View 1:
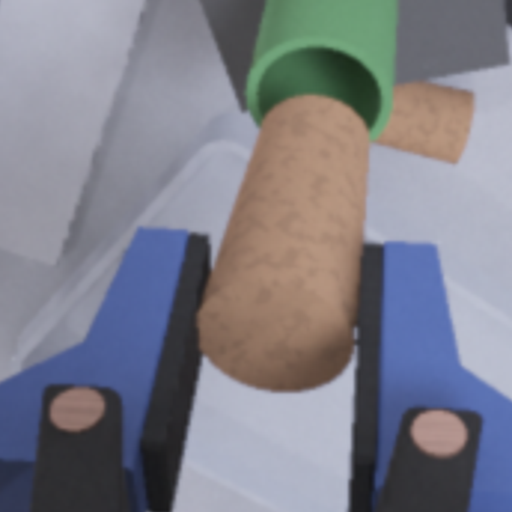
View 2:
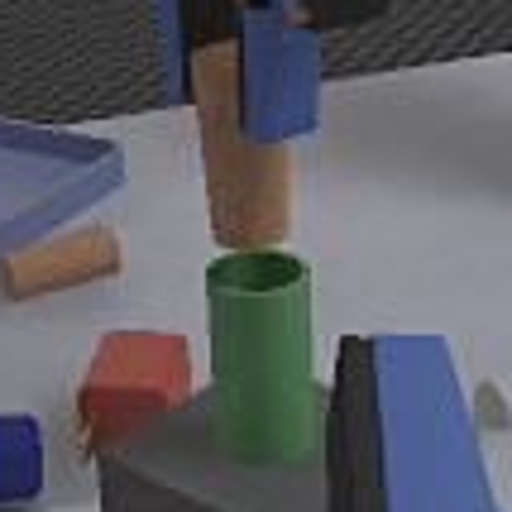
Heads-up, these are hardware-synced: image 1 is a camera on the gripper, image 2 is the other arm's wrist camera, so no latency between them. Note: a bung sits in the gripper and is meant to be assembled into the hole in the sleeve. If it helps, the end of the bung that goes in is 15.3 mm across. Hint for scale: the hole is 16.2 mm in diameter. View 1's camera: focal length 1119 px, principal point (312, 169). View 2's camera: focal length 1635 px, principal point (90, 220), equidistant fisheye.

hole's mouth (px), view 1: (319, 100)
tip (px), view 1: (314, 141)
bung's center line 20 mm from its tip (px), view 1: (292, 249)
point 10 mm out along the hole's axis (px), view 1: (312, 146)
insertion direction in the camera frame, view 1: [0.08, -0.61, 0.78]
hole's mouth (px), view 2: (257, 271)
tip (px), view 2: (251, 234)
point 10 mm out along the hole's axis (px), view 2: (255, 220)
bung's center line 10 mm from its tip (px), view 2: (247, 182)
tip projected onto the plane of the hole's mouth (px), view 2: (253, 273)
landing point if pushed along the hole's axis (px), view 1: (319, 107)
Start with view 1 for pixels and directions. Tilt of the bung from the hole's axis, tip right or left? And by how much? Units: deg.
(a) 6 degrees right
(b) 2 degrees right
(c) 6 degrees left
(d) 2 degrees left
b
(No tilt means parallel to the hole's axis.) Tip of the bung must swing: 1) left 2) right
1
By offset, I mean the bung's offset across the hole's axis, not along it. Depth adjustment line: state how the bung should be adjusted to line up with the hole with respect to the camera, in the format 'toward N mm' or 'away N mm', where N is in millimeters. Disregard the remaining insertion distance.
toward 1.1 mm
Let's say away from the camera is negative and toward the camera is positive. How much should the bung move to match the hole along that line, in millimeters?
+1.1 mm
